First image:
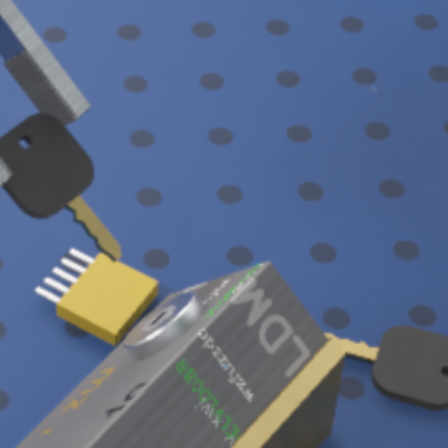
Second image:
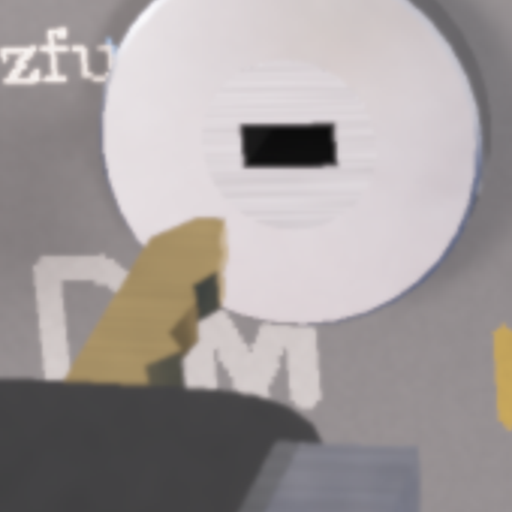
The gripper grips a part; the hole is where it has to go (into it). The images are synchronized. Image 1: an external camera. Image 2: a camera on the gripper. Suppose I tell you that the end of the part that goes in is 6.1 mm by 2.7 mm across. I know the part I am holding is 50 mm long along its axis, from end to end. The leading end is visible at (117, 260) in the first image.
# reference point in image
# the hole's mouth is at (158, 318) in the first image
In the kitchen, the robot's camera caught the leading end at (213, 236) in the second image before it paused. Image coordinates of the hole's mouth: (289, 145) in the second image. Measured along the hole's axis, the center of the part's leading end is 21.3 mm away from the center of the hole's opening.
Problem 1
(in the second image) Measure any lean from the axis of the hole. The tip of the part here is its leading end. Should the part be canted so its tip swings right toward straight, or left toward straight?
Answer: Left
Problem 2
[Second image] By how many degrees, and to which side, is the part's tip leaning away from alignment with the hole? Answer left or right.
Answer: 4 degrees, right
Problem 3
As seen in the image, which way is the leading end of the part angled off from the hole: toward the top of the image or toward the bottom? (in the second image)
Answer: top
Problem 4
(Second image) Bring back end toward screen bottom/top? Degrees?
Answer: Toward screen top, 10°
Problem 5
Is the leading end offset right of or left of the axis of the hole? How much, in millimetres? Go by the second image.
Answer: Left, 1 mm
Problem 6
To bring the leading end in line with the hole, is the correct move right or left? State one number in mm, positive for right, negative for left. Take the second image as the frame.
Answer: 1
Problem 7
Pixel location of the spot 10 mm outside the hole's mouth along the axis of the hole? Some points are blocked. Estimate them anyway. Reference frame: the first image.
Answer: (138, 291)
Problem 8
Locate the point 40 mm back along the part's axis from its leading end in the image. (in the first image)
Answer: (32, 154)
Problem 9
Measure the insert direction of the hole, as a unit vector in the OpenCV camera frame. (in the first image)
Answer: [0.60, 0.80, 0.07]
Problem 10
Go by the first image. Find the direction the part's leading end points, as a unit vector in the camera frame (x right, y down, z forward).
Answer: [0.62, 0.77, -0.11]
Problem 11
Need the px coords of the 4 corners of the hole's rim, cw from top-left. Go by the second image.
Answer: (239, 123), (335, 122), (338, 167), (243, 169)
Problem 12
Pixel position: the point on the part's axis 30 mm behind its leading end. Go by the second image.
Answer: (71, 485)
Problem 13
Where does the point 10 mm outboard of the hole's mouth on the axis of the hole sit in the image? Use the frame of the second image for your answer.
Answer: (261, 186)
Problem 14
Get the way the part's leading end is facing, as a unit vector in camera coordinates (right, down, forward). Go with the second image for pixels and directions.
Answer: [0.11, -0.46, 0.88]
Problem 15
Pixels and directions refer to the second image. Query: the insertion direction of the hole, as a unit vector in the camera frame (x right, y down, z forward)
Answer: [0.05, -0.31, 0.95]
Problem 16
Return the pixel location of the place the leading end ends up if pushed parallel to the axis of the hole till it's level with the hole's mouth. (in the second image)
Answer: (276, 145)
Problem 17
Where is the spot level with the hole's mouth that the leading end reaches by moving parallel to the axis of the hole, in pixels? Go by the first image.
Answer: (160, 316)
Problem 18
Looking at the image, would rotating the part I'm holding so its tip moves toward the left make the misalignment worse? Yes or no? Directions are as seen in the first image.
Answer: No
